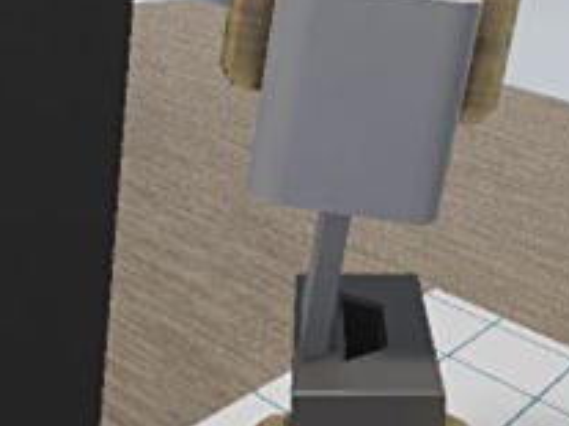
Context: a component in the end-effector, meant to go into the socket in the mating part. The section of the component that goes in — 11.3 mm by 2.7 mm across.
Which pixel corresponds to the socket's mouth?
(362, 324)

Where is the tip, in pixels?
(313, 332)

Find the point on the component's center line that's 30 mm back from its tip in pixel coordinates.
(361, 63)

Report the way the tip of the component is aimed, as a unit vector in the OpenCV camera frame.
[-0.16, 0.96, 0.23]

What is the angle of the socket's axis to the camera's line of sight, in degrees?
61 degrees

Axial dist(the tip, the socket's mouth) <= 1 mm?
Yes

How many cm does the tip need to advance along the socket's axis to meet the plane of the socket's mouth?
0.1 cm

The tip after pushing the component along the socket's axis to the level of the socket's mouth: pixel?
(313, 337)

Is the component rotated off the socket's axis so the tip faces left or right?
Left

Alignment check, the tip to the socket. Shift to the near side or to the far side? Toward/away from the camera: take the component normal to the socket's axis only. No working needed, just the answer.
Far side

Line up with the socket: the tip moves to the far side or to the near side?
Far side
